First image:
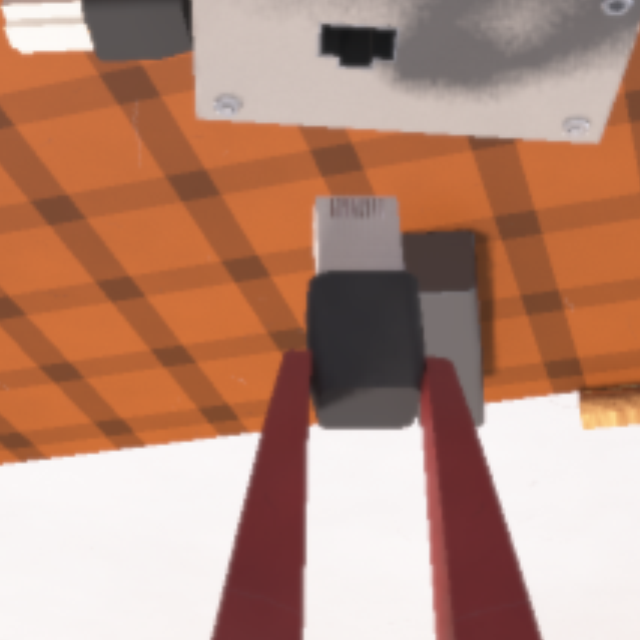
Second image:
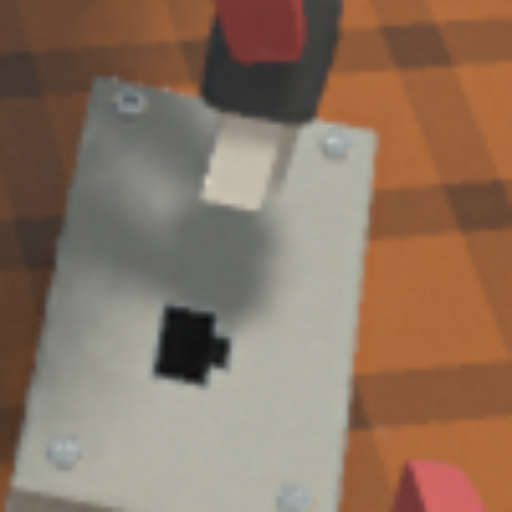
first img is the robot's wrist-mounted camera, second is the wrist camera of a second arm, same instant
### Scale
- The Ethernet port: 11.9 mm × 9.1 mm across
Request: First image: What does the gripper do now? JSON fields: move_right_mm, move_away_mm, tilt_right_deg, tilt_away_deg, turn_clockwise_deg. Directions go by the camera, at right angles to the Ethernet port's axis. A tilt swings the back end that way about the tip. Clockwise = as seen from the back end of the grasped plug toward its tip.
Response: {"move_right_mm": 0.0, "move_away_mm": 0.1, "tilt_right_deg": -4, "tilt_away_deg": 0, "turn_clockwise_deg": 0}
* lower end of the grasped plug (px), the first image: [354, 209]
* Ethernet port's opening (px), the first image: [357, 42]
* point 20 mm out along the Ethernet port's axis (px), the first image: [355, 138]
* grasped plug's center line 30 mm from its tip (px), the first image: [367, 391]
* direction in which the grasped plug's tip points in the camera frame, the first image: [-0.05, -0.83, 0.56]
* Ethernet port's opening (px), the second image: [185, 344]
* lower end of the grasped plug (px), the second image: [234, 172]
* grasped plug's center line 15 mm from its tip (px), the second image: [261, 77]
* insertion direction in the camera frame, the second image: [-0.07, 0.61, 0.79]
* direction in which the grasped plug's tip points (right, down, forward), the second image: [-0.08, 0.66, 0.74]
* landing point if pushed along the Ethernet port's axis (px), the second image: [184, 344]
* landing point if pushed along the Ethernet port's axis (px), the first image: [357, 42]

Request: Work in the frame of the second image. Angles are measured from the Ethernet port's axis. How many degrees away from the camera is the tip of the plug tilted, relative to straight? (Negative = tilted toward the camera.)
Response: -4°

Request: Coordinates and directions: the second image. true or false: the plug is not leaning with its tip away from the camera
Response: true
